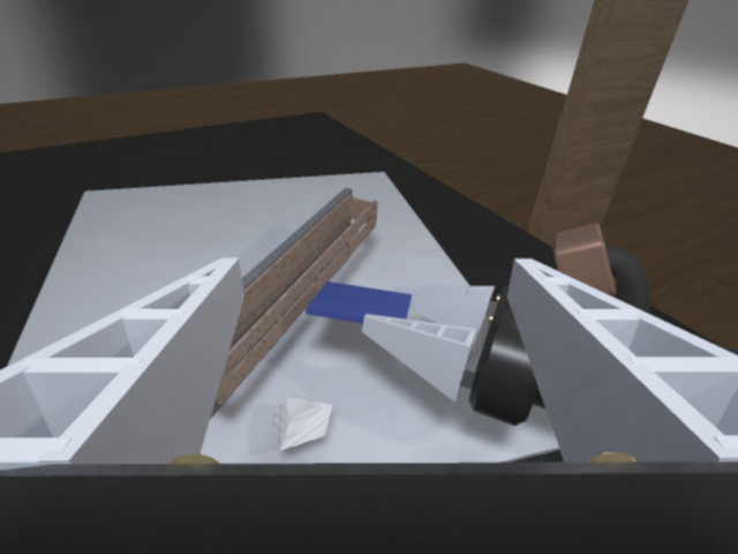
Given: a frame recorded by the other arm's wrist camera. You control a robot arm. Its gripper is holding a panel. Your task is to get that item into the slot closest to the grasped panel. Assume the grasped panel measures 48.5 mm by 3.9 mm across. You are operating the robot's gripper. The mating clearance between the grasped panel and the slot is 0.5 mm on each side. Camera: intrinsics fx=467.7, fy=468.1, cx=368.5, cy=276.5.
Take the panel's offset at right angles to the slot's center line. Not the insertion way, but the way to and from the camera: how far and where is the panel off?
6.4 mm too close to the camera
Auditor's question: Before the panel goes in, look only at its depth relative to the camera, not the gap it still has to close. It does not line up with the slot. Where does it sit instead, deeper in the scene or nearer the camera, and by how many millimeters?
Nearer the camera, 6.4 mm
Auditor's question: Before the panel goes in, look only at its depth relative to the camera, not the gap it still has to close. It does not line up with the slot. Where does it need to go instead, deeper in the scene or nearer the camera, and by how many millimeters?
Deeper in the scene, 6.4 mm
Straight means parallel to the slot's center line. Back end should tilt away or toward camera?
toward
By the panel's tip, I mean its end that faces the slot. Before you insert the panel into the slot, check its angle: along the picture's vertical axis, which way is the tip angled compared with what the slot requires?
Down
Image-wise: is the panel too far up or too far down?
Too far up
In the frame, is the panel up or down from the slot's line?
It's up from the line in the frame.
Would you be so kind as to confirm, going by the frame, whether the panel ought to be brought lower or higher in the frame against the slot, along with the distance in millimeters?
Lower, 4.0 mm
